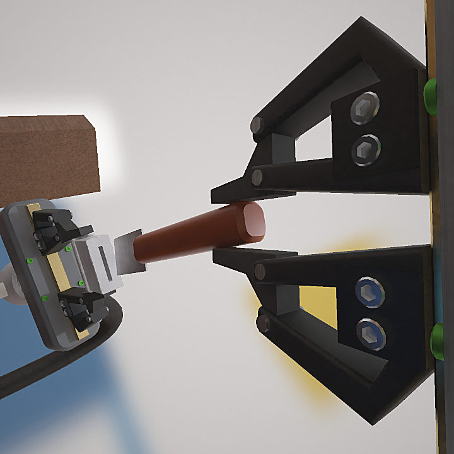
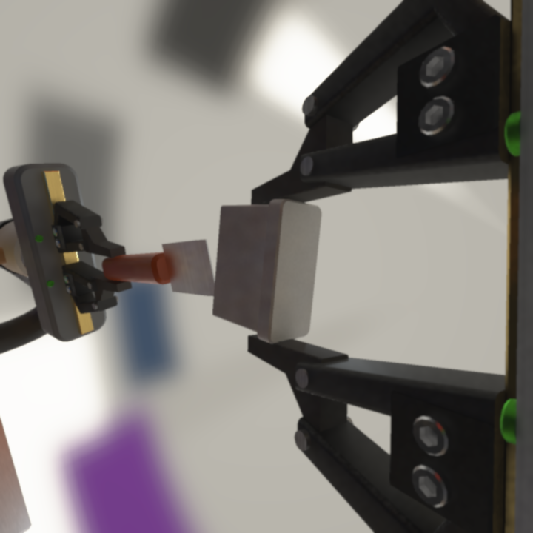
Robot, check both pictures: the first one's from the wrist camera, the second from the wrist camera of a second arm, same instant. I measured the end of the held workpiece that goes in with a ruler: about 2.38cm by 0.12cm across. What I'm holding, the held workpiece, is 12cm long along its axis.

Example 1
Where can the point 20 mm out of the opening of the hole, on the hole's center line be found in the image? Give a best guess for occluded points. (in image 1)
(117, 265)
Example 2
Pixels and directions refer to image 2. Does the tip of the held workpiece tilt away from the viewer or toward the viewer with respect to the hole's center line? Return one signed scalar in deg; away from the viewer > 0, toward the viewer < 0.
-4
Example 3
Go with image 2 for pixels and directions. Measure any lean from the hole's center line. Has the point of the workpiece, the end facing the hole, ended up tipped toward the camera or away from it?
Toward the camera
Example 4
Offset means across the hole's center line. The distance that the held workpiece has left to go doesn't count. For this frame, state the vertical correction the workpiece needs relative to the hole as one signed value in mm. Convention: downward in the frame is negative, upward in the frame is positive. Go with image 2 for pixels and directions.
+4 mm
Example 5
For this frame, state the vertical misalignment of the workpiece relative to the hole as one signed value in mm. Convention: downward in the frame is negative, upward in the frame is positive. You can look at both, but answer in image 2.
-4 mm
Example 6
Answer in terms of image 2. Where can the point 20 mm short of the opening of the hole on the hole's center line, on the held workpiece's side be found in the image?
(202, 255)
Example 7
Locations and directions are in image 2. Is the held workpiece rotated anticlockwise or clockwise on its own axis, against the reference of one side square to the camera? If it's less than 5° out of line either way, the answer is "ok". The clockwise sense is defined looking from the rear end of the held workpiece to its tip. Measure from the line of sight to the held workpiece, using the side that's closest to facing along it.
Clockwise
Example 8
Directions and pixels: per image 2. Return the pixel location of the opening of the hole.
(233, 261)
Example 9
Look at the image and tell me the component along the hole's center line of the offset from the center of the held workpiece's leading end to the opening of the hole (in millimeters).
16 mm
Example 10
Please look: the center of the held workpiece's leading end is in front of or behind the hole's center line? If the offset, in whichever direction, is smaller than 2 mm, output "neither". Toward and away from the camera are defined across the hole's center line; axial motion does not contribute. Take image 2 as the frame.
Behind
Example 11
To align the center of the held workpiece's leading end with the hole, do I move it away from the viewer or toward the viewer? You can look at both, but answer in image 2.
Toward
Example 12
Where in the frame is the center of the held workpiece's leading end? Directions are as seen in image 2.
(212, 268)
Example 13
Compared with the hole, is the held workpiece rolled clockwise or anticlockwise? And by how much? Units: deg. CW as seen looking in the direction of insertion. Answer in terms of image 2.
Clockwise, 14°
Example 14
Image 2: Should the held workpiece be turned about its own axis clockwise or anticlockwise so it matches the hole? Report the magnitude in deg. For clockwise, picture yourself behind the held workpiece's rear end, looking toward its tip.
Anticlockwise, 14°
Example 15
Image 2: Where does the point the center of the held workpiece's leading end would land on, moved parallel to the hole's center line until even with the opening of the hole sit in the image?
(237, 273)
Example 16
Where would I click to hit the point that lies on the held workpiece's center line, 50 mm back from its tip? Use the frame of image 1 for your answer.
(154, 246)
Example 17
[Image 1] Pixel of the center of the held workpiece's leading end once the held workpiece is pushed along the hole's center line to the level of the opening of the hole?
(106, 256)
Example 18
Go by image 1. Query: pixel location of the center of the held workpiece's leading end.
(115, 257)
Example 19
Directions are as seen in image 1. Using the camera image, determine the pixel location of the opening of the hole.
(105, 263)
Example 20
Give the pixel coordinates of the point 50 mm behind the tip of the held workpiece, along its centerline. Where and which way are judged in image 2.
(158, 267)
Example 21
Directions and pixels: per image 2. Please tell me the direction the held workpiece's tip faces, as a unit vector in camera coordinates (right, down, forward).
[0.67, 0.00, -0.75]
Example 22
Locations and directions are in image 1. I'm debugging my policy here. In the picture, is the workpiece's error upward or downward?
Upward
